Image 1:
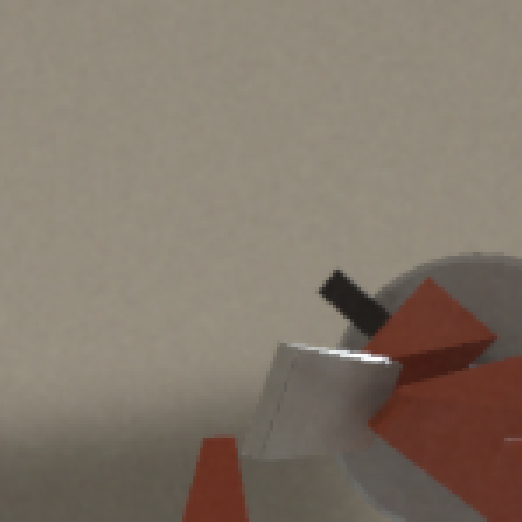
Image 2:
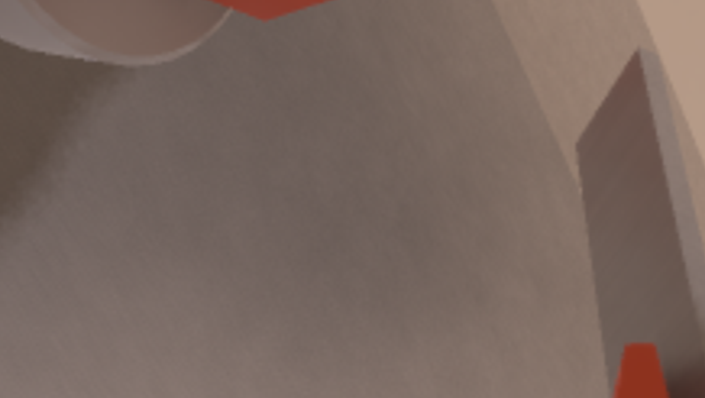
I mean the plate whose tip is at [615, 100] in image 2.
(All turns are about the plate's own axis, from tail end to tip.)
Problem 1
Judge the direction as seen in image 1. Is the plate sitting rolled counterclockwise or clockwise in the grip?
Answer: Counterclockwise
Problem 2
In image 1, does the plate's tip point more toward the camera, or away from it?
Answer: Toward
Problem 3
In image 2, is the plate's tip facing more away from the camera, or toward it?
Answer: Away
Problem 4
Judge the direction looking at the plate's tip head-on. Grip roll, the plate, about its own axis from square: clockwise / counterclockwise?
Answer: Counterclockwise
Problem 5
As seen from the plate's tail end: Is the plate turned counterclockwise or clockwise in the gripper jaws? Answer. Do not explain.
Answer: Clockwise
